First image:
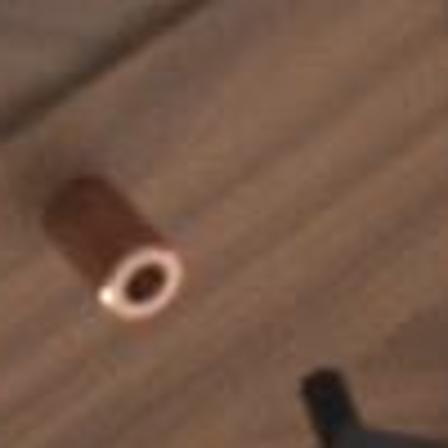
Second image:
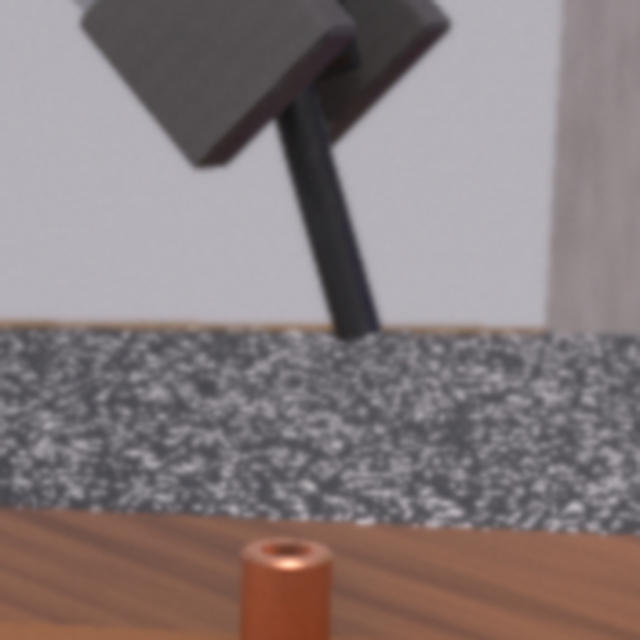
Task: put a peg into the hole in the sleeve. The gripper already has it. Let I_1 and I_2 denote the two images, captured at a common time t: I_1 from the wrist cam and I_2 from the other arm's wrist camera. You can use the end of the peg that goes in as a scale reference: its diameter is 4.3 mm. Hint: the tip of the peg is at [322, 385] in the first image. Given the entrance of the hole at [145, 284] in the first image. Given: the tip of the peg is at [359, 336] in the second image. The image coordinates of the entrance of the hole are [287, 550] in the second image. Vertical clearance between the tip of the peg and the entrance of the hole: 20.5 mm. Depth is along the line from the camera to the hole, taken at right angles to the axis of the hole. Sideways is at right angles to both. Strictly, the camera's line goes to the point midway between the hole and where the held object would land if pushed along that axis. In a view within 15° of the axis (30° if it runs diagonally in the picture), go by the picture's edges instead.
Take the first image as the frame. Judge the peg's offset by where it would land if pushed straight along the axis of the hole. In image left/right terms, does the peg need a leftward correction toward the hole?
Yes
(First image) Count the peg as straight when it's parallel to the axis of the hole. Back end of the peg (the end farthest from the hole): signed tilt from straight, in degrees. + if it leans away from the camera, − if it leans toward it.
-10°
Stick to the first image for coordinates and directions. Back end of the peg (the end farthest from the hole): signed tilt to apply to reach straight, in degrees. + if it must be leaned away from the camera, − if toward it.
10°
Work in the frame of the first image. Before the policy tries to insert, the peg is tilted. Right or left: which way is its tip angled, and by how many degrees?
Right, 17 degrees
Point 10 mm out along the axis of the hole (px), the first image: [201, 346]
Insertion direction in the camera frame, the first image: [-0.59, -0.65, 0.48]
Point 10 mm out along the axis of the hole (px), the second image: [289, 444]
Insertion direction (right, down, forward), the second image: [-0.03, 0.97, 0.24]
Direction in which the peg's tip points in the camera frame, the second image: [0.27, 0.96, 0.11]
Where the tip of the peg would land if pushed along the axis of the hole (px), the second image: [352, 557]
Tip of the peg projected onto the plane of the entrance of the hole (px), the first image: [202, 256]
